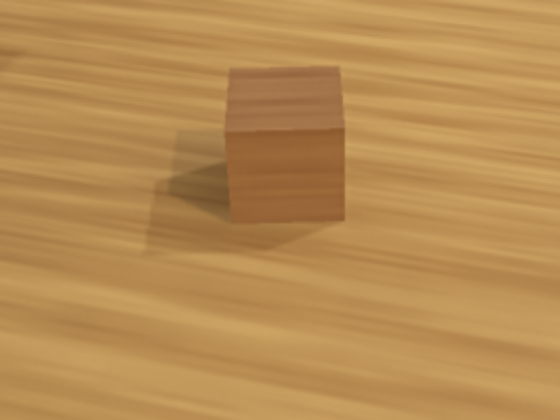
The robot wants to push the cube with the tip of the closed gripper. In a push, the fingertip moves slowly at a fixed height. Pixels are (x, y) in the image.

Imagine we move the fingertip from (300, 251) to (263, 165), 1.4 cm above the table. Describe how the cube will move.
It slides, and turns clockwise by about 10° (seen from above).
